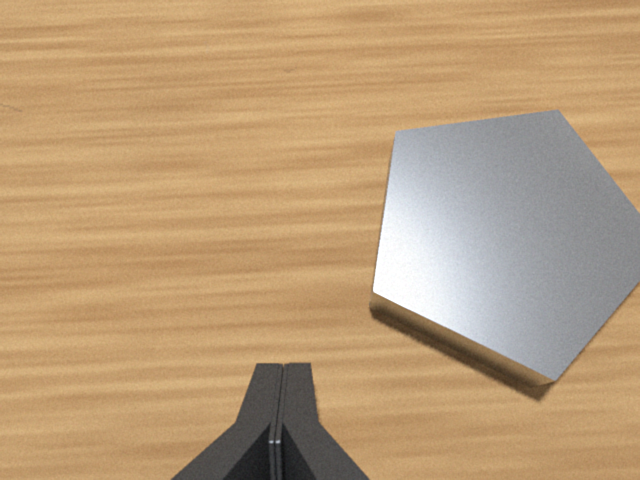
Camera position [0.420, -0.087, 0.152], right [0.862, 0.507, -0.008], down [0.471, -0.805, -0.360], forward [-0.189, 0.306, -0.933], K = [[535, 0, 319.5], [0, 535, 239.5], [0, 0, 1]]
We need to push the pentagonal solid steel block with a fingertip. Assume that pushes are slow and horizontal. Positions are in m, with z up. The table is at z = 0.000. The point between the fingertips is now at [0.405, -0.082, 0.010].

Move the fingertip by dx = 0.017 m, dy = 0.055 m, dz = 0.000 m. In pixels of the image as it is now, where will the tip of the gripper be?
[438, 256]

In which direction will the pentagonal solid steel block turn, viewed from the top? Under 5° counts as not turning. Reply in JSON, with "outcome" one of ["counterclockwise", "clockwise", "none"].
{"outcome": "clockwise"}
